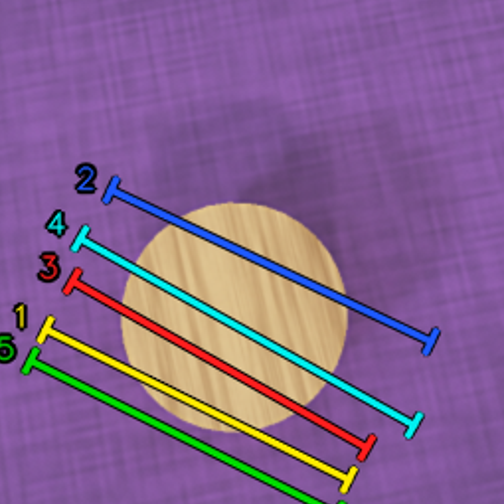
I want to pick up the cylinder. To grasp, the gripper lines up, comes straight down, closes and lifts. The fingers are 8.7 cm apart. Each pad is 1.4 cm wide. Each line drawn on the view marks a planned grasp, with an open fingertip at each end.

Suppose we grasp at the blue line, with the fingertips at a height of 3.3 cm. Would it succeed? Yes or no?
Yes
